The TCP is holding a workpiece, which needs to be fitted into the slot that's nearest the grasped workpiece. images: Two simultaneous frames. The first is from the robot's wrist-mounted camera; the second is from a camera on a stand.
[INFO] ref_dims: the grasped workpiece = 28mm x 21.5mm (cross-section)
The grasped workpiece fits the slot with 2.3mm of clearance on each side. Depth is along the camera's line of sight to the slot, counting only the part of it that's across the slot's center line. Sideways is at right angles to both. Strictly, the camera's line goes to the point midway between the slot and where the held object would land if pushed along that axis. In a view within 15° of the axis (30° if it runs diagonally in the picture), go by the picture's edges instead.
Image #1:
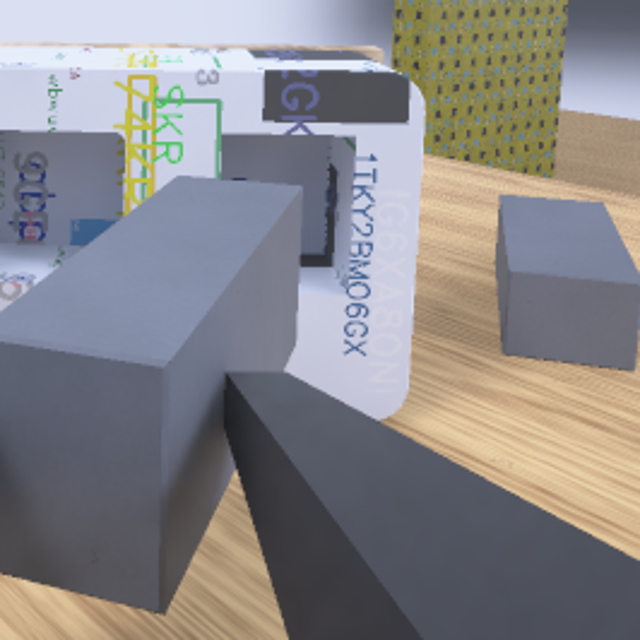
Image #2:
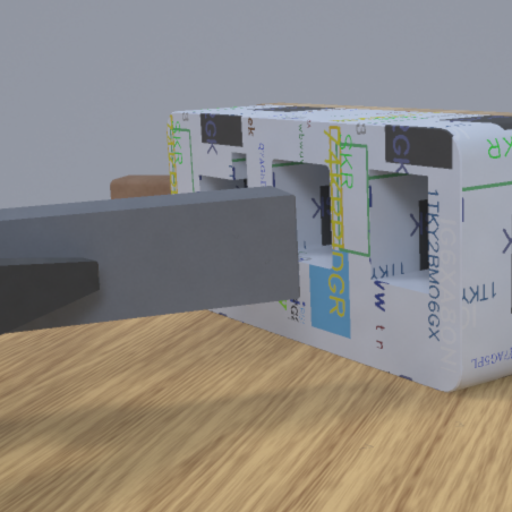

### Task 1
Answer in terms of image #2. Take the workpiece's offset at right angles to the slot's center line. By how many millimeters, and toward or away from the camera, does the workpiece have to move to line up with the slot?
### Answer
11.6 mm toward the camera.
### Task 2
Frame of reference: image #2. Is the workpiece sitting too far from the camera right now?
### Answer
Yes
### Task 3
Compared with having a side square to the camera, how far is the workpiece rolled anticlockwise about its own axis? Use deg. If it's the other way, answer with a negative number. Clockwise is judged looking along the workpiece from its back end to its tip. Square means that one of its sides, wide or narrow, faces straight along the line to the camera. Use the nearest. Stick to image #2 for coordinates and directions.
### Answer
-11
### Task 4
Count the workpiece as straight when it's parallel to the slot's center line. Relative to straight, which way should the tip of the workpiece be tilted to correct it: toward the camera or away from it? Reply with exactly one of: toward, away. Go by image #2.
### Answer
away
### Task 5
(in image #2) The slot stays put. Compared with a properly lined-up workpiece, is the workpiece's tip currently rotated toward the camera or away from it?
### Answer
The tip is rotated 17° toward the camera.
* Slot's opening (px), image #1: (285, 214)
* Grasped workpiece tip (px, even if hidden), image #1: (237, 258)
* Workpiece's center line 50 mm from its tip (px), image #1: (155, 361)
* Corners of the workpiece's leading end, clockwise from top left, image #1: (182, 177), (300, 188), (293, 339), (178, 323)
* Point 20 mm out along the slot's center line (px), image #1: (298, 241)
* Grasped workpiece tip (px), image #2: (286, 240)
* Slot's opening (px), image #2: (398, 230)
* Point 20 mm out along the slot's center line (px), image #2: (341, 239)
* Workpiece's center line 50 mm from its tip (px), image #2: (103, 259)
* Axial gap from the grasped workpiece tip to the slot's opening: 30.0 mm
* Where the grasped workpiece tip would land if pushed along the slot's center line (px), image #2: (372, 227)
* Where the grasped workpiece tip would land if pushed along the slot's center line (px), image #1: (225, 215)
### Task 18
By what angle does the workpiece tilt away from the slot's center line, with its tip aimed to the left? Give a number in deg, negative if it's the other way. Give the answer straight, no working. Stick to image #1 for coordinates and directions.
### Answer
-16
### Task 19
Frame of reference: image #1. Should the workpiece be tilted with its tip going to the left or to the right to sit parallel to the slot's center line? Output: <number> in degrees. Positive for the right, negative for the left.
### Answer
-16
